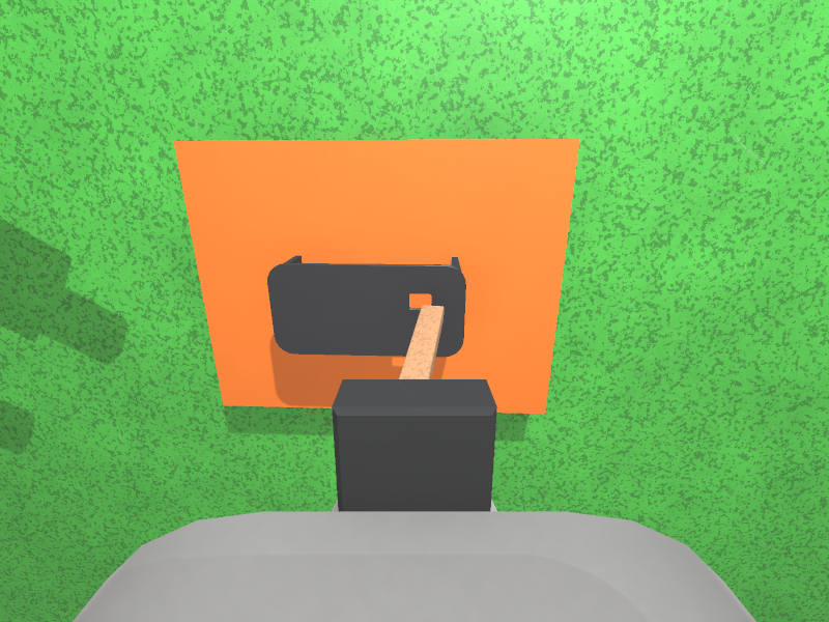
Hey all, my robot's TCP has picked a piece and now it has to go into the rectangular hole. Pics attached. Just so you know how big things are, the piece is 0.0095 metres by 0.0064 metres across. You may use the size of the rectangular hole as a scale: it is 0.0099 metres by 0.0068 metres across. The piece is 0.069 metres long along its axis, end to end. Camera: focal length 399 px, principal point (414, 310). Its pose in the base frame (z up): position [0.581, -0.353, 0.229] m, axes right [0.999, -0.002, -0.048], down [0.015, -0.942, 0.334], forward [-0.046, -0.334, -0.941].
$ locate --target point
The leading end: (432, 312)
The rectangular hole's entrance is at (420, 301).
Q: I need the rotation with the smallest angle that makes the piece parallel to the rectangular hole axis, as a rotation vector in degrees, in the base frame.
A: [-9, 7, 0]
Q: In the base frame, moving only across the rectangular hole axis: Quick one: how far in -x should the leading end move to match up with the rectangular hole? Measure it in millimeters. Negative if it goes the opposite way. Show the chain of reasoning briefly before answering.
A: Move right ≈ -5.8 mm, along [1.00, -0.05, 0.00]
Move away from the camera ≈ -2.2 mm, along [-0.05, -1.00, 0.00]
x: -5.8 × 1.0 + -2.2 × -0.05 = -5.7 mm
Answer: +5.7
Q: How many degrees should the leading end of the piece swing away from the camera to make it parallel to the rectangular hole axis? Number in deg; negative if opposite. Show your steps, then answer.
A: Leading end at (432, 312)
30 mm back along its center line: (422, 351)
If it were straight, that would be at (432, 340)
The difference has a component of 12.6 px away from the camera
At about 2.53 px/mm, that's 12.6 / 2.53 = 5.0 mm
Its rear end leans asin(5.0 / 30) = 10° that way, so its leading end points toward the camera
Answer: +10
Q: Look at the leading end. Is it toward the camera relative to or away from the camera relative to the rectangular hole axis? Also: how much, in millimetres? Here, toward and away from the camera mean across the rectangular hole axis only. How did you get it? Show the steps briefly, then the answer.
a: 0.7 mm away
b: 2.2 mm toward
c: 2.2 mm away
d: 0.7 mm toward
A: Leading end at (432, 312), rectangular hole at (420, 301)
Gap along the axis ≈ 6.6 mm
Pushed straight in, it lands at (432, 307)
Its miss has a component of 4.8 px away from the camera
Scale that way ≈ 2.14 px/mm
Offset = 4.8 / 2.14 = 2.2 mm
Answer: c
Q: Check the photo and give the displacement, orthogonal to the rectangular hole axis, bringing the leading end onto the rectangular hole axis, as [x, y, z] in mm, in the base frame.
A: [-5.6, 2.5, 0.0]
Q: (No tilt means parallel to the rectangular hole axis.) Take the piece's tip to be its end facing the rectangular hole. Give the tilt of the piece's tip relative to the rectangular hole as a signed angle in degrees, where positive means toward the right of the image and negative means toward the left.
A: +6°
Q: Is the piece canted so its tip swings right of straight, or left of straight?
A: Right
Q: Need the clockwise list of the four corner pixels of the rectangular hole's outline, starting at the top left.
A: (408, 294), (431, 294), (431, 309), (409, 308)
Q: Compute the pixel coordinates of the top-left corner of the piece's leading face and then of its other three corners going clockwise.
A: (421, 304), (443, 306), (443, 319), (421, 318)
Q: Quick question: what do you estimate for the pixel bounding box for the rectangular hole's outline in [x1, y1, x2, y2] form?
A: [408, 294, 431, 309]
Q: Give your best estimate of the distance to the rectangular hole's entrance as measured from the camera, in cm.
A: 17.7 cm
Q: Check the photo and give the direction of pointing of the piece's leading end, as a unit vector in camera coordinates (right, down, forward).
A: [0.16, -0.48, 0.86]
